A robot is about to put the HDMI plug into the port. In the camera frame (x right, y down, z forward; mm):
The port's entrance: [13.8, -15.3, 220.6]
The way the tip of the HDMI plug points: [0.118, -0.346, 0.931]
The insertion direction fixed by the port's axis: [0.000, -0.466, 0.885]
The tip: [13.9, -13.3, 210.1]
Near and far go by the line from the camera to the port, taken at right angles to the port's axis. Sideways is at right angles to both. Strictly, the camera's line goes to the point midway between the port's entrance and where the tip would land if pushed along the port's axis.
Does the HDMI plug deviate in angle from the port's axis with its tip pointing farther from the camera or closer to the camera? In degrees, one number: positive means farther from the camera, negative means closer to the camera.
8

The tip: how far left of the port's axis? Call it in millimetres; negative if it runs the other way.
-0.6

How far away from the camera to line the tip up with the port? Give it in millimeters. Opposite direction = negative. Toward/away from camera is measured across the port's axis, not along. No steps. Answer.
3.1

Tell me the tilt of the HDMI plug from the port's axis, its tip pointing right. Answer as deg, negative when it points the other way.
6
